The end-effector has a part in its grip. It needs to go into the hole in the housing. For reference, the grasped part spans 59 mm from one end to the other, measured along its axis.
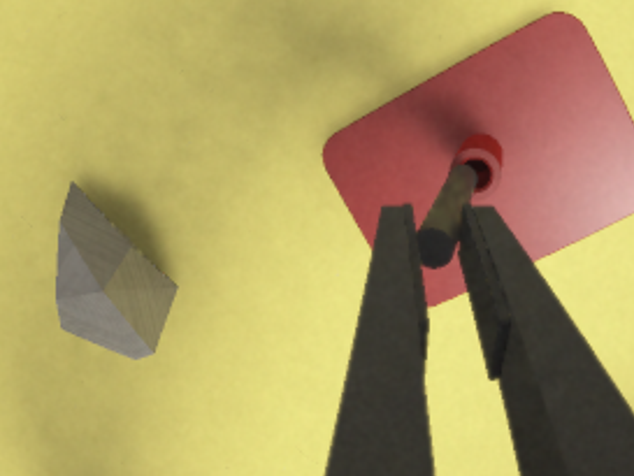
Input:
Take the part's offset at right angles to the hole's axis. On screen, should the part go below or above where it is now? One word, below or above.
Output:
above
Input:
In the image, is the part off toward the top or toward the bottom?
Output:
Bottom
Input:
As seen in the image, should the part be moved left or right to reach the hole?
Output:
Right
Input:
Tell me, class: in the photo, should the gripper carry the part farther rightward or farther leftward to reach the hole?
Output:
It should carry it farther rightward.
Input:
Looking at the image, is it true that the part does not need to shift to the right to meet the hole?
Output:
No
